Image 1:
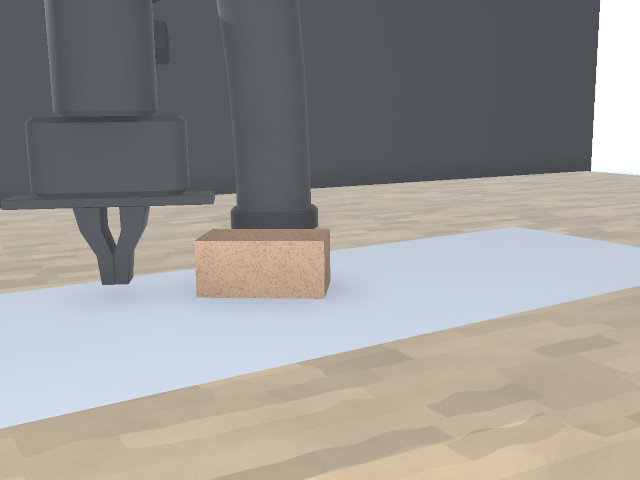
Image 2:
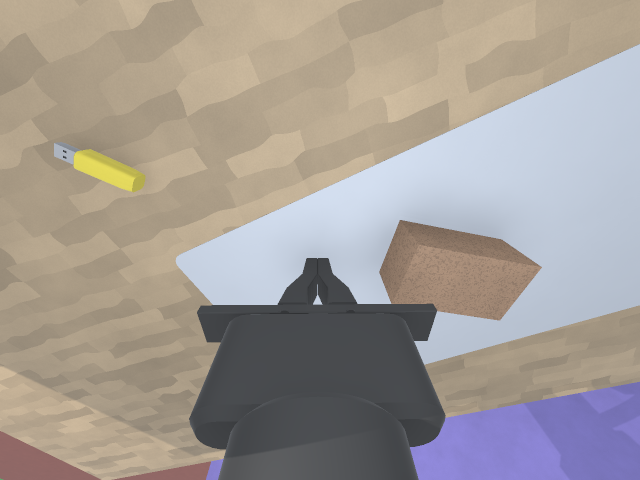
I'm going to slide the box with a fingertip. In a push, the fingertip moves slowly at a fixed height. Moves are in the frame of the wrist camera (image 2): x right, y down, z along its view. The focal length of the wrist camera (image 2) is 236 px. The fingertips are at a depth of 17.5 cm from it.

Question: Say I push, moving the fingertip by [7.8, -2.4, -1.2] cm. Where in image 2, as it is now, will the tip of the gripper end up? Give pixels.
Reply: [430, 235]

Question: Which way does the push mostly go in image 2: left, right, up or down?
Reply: right

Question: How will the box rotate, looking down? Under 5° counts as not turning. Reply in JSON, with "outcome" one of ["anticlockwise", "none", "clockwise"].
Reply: {"outcome": "clockwise"}

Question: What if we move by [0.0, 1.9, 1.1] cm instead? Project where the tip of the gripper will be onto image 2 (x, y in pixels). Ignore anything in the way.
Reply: [317, 291]

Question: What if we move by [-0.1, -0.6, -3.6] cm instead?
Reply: [315, 265]

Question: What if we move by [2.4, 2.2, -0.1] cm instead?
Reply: [350, 299]

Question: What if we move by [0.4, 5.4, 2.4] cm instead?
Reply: [322, 328]

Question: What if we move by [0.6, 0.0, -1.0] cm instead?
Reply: [326, 270]

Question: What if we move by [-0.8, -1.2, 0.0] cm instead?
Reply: [306, 252]
